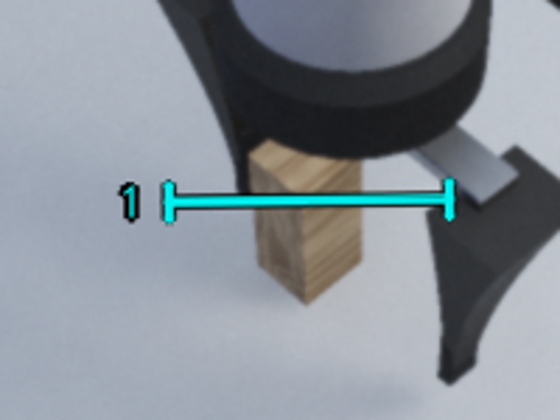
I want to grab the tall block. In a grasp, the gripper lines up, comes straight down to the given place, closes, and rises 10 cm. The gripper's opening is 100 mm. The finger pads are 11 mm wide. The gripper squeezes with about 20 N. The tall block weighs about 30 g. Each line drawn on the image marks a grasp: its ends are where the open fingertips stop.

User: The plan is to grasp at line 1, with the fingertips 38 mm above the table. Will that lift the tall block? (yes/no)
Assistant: yes
